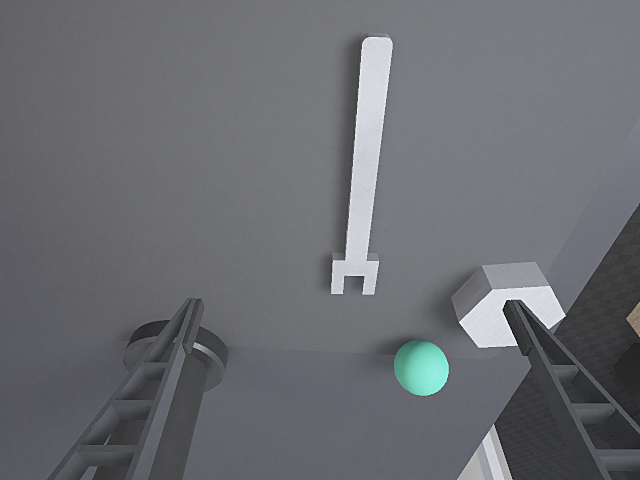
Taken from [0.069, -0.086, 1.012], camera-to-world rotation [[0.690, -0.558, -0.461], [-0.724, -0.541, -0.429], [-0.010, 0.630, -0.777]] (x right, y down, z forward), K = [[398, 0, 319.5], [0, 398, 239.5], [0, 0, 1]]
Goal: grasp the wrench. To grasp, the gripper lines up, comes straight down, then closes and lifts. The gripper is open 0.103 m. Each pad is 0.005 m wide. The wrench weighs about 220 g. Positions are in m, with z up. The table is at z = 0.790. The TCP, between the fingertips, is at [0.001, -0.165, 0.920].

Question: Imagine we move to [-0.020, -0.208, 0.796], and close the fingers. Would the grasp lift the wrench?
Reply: Yes

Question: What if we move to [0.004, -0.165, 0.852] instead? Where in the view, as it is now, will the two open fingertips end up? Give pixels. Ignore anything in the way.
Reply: [241, 192] and [459, 192]

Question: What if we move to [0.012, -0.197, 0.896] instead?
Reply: [298, 283] and [549, 284]
